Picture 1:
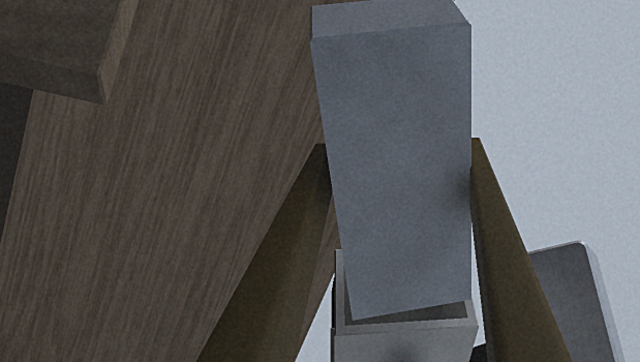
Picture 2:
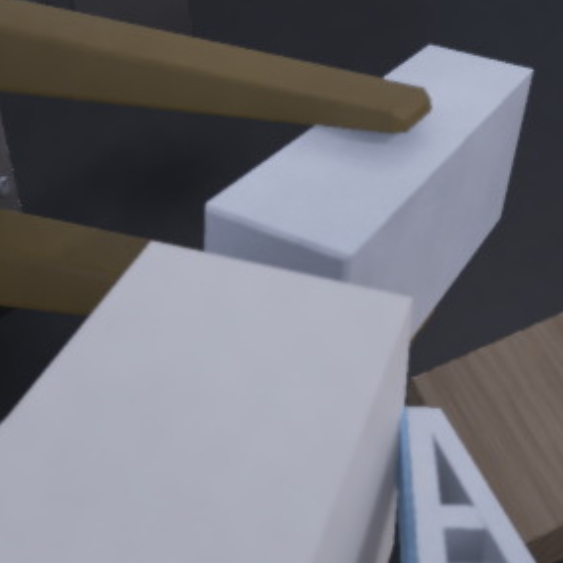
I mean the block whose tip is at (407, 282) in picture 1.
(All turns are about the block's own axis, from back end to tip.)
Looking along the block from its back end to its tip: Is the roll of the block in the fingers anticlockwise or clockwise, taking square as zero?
Anticlockwise
